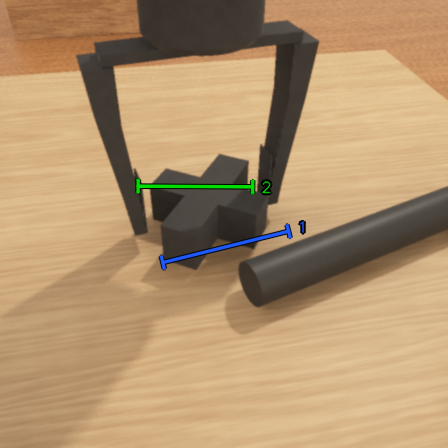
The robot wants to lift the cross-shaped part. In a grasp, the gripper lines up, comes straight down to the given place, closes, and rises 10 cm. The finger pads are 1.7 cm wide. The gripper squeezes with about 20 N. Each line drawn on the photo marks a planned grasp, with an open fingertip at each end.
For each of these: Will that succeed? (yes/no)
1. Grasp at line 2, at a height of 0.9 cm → yes
